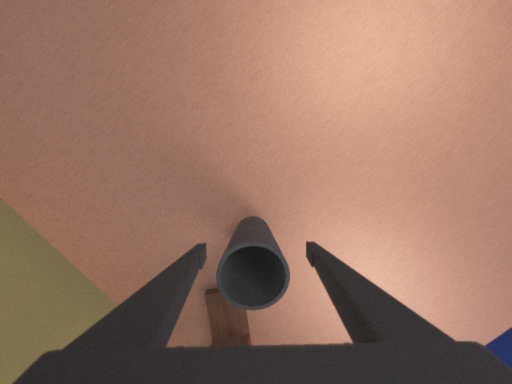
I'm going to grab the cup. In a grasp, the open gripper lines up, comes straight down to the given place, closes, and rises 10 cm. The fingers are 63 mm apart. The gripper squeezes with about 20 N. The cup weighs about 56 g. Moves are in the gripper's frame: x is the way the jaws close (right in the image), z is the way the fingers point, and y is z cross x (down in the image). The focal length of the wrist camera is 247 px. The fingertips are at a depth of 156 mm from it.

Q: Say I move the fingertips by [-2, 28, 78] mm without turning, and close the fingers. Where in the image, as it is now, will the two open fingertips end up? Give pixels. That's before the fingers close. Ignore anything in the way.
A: [220, 244] and [285, 243]

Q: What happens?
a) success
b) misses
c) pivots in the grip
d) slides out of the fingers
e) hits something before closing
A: a
